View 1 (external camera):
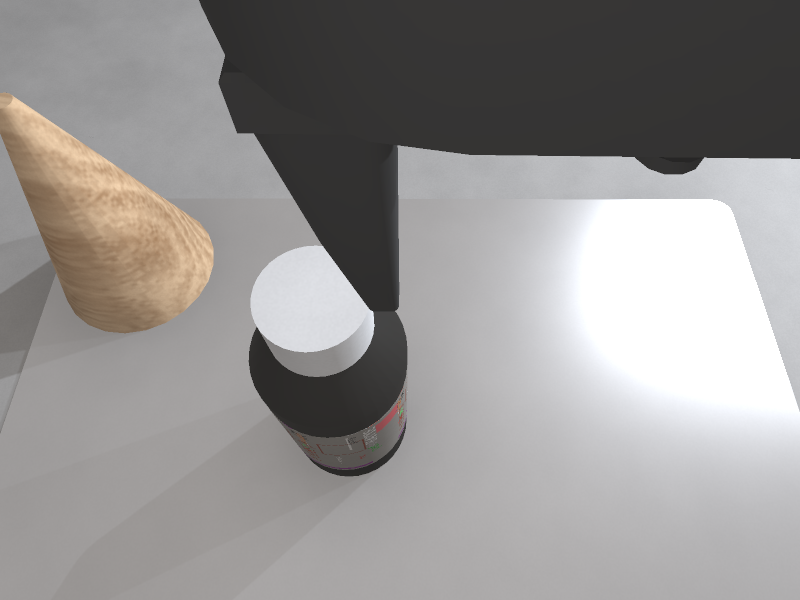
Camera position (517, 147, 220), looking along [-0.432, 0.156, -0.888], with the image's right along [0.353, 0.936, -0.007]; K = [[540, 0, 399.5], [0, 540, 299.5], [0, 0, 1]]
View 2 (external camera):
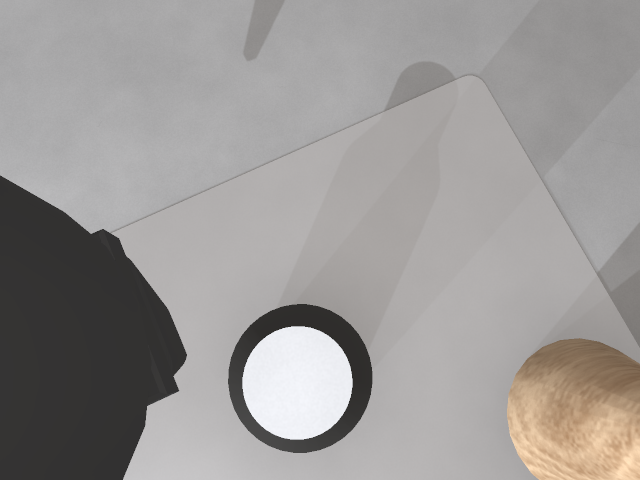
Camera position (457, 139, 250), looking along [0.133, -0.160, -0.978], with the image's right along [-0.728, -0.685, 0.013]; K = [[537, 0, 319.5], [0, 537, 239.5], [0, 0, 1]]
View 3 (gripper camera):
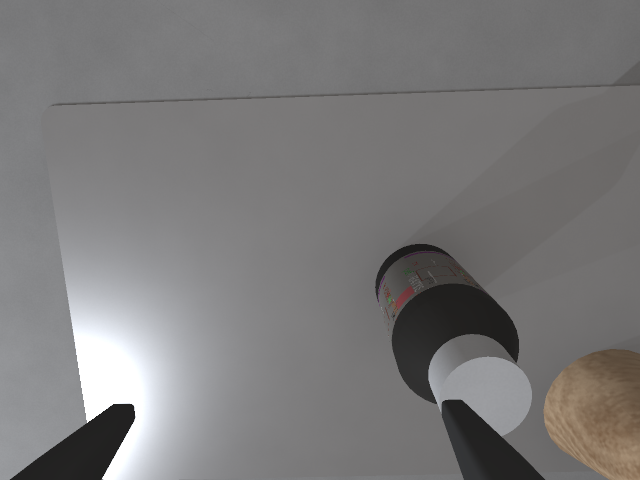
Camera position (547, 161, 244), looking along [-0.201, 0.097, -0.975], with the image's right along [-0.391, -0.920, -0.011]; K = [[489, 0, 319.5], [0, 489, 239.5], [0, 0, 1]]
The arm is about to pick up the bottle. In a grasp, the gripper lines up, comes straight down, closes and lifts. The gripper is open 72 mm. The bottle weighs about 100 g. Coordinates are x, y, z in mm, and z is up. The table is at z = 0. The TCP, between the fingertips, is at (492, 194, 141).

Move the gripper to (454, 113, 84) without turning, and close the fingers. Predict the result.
A finger hits the bottle on the way in.
